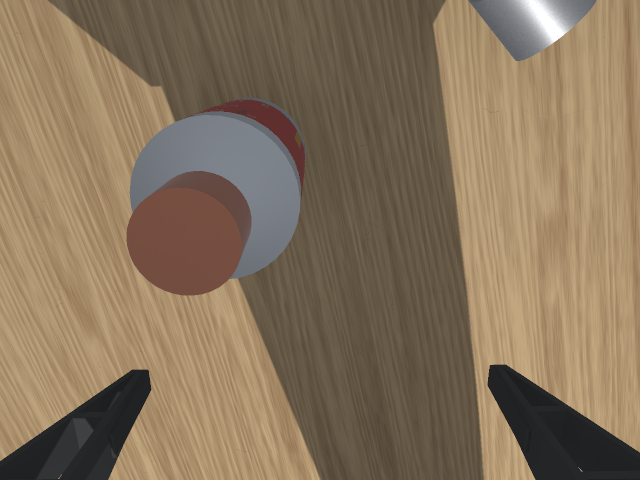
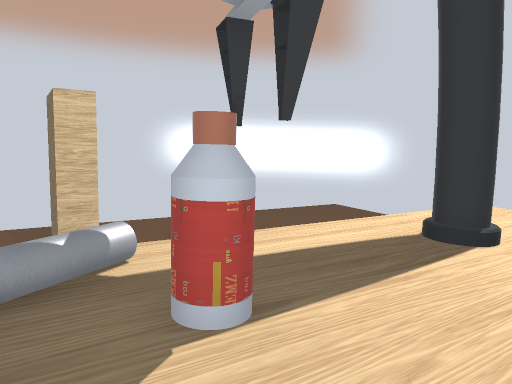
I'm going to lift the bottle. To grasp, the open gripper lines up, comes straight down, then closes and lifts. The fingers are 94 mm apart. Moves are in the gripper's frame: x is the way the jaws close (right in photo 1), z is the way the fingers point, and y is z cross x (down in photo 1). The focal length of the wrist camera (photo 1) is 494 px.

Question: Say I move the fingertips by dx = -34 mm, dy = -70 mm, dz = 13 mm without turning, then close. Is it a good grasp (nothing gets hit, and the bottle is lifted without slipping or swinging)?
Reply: No.
